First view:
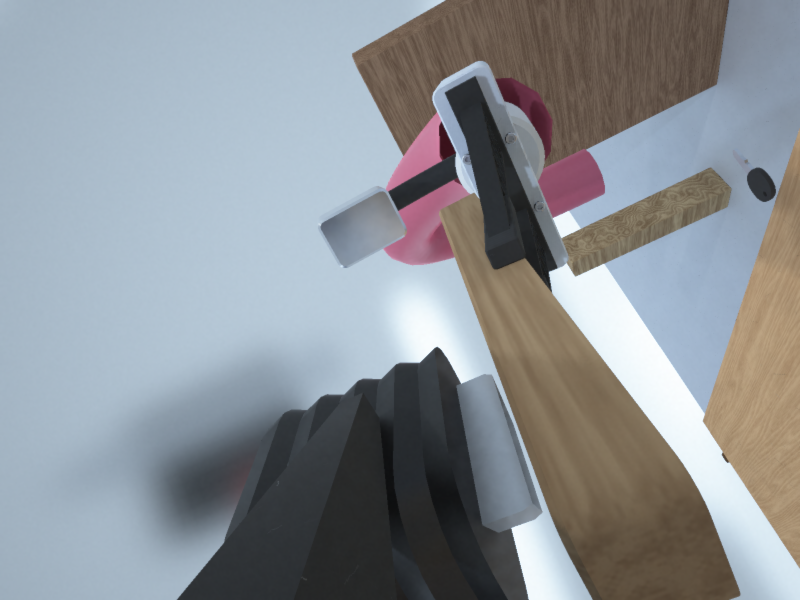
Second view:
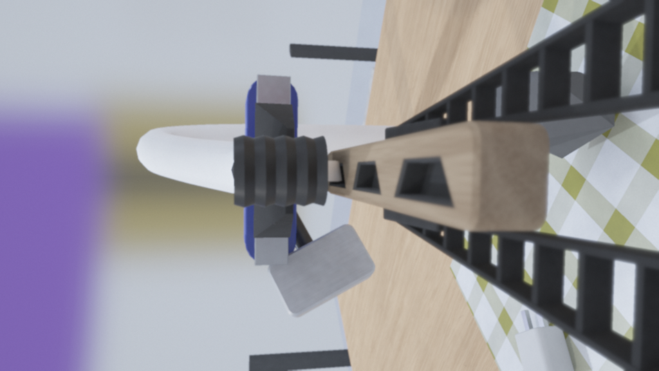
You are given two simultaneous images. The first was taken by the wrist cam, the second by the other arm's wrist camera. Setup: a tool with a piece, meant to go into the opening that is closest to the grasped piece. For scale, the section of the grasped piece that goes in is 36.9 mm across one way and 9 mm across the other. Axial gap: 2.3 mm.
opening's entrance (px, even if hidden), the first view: [529, 442]
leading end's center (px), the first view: [517, 445]
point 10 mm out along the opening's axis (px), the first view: [475, 465]
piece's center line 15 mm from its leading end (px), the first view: [439, 475]
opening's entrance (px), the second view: [336, 175]
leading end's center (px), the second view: [333, 170]
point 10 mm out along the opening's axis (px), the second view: [316, 174]
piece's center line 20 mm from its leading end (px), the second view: [291, 171]
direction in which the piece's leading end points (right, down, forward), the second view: [0.98, -0.01, 0.20]
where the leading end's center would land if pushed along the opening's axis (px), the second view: [338, 170]
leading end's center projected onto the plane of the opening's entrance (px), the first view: [529, 440]
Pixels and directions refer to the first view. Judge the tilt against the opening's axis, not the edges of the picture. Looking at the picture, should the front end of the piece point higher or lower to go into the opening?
higher
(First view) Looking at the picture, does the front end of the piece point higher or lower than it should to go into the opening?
lower
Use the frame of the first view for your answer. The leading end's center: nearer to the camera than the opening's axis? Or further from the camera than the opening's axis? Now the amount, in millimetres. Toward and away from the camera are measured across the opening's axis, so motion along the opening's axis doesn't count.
further, 3.7 mm
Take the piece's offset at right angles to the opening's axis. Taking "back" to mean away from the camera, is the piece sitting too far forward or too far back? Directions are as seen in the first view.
too far back
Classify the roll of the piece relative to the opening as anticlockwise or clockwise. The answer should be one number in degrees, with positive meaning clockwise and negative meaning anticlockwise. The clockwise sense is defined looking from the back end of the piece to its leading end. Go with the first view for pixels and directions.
0
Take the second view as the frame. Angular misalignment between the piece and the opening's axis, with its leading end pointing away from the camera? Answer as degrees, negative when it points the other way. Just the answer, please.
1
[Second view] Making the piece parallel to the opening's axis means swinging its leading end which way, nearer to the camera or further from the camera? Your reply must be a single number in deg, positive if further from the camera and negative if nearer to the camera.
-1
